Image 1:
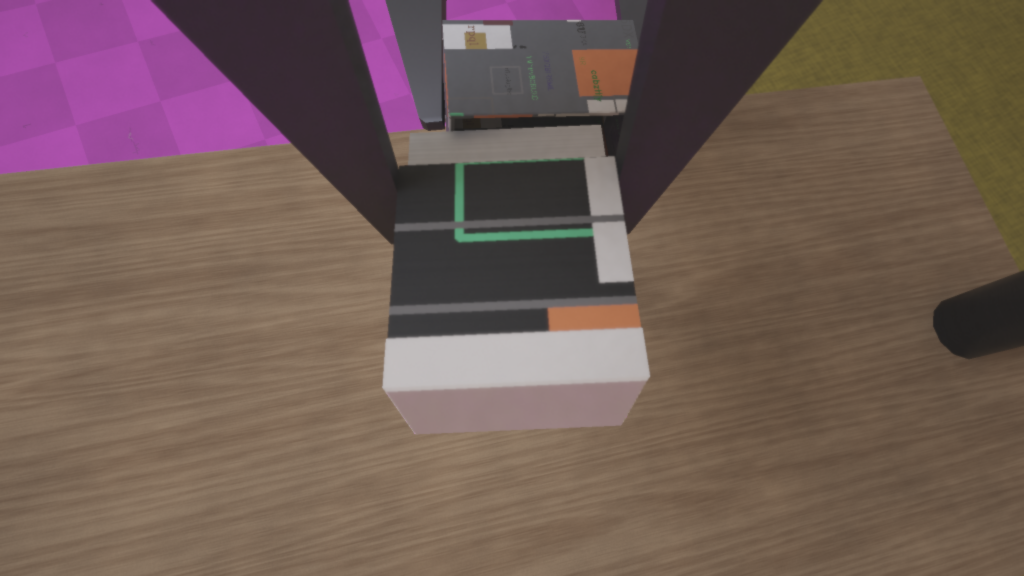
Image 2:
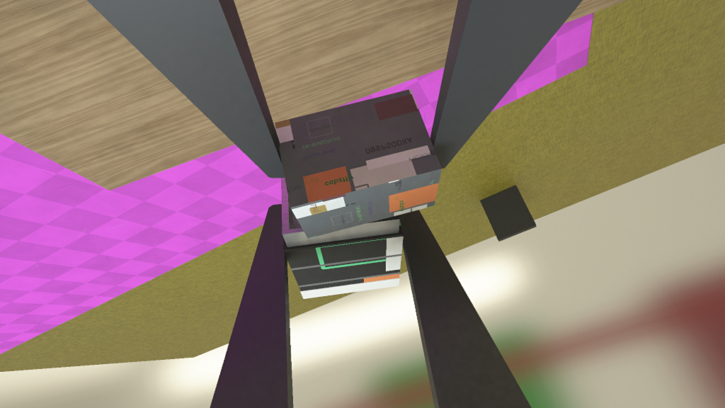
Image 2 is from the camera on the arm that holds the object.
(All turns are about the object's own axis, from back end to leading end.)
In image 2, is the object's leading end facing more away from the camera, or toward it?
away

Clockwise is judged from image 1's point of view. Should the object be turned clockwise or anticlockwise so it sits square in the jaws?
anticlockwise

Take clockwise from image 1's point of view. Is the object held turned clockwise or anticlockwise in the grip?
clockwise
